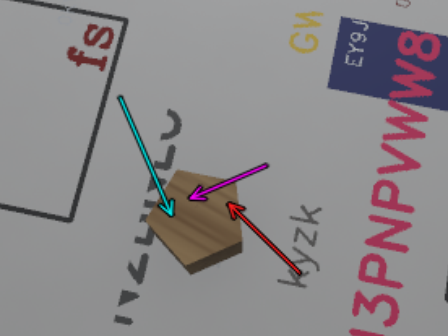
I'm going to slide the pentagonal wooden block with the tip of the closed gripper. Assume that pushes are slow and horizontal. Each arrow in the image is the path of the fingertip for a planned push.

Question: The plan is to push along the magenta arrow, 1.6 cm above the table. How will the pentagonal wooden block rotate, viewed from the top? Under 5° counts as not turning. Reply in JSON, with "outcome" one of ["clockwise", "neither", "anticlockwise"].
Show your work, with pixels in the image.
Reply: The push goes from (266, 165) to (191, 198).
In the image, it goes mostly left.
The center of mass is at (199, 222).
The push's line passes above the center of mass.
Pushing left, above the center of mass, turns it counterclockwise.
Answer: {"outcome": "anticlockwise"}
